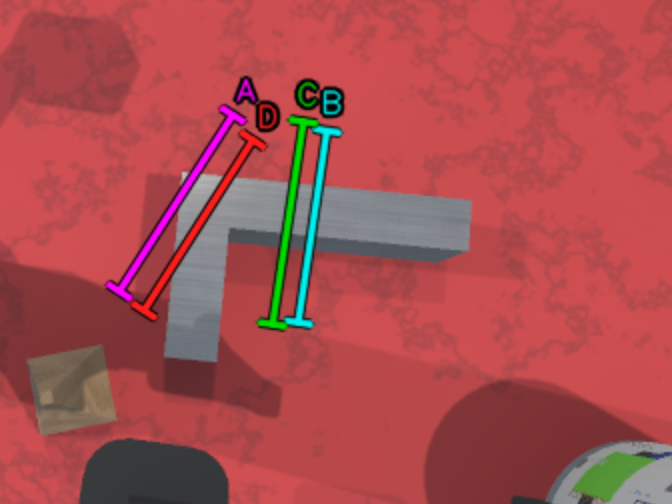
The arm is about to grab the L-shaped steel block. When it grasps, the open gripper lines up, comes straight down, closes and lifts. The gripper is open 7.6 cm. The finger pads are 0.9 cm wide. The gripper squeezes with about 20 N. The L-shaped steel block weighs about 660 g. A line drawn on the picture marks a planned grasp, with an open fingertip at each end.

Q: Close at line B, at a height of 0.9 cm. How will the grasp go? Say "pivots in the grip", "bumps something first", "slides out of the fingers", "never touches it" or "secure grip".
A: secure grip
